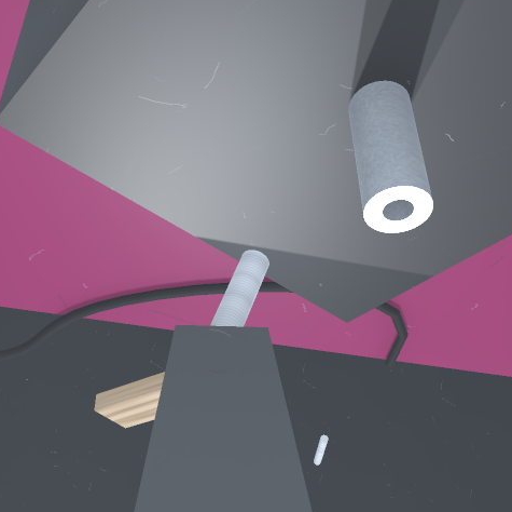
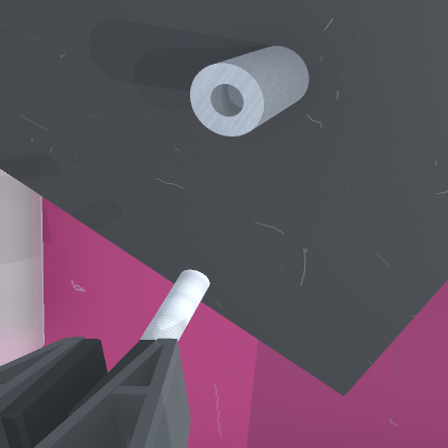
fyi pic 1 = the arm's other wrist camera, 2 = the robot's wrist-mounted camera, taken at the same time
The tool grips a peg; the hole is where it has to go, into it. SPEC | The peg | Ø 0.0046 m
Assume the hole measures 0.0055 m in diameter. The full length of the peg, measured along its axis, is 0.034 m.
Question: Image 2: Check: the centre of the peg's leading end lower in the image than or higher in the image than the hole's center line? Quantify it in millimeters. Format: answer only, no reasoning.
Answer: 26.1 mm lower

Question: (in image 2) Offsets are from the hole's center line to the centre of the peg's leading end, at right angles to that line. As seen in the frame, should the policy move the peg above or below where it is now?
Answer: Above

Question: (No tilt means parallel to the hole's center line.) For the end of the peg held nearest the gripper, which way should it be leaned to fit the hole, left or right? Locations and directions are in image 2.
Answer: right

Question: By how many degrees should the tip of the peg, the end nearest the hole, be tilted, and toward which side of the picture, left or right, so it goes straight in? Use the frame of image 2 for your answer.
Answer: 3° to the left

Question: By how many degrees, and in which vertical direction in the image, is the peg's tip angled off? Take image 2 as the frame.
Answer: 19° up
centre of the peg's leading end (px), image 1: [255, 260]
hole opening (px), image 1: [398, 210]
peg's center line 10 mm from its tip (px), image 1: [235, 305]
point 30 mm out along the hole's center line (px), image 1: [424, 354]
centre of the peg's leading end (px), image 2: [195, 280]
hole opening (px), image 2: [227, 100]
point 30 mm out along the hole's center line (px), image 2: [133, 143]
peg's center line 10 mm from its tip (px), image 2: [166, 328]
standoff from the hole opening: 14.7 mm
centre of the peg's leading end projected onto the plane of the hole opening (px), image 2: [230, 244]
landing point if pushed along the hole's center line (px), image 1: [254, 194]

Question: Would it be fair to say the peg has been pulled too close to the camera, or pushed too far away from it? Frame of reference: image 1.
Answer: pulled

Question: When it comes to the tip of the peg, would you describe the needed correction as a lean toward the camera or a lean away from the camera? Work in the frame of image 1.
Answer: Toward

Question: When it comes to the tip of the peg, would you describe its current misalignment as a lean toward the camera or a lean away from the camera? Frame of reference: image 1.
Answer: Away
